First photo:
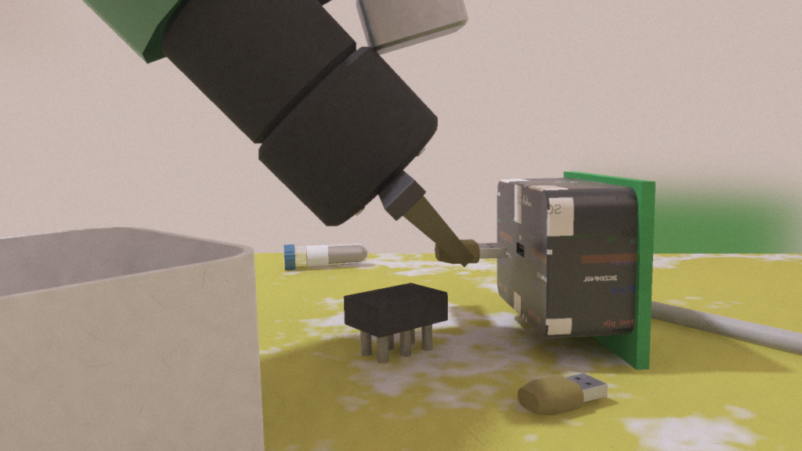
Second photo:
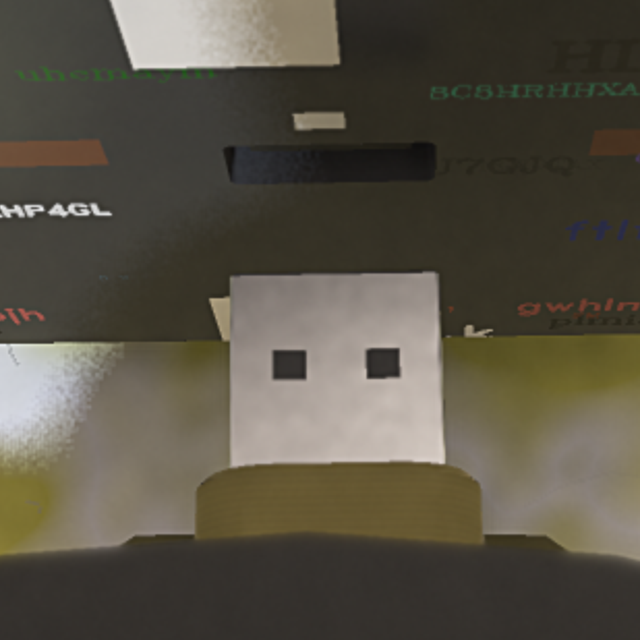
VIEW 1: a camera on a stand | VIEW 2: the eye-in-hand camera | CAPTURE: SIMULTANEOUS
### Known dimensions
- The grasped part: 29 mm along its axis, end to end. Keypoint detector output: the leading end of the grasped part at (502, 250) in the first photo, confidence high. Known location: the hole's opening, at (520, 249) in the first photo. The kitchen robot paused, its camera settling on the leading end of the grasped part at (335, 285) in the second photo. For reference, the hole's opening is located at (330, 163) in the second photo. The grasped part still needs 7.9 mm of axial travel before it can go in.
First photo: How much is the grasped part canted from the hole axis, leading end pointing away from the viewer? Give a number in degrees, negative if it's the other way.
1

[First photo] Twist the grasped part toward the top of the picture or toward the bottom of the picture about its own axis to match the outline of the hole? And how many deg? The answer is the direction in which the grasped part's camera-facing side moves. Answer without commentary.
Up, 2°
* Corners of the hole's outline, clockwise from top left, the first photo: (516, 241), (524, 246), (524, 257), (516, 252)
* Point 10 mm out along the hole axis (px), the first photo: (497, 250)
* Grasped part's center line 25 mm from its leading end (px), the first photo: (446, 251)
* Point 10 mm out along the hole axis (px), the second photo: (330, 320)
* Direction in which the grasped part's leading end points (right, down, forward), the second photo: [-0.02, -0.96, 0.28]
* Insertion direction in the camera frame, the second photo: [0.00, -0.96, 0.27]
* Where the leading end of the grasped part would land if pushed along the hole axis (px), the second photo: (335, 163)
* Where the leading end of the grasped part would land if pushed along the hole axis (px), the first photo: (520, 249)
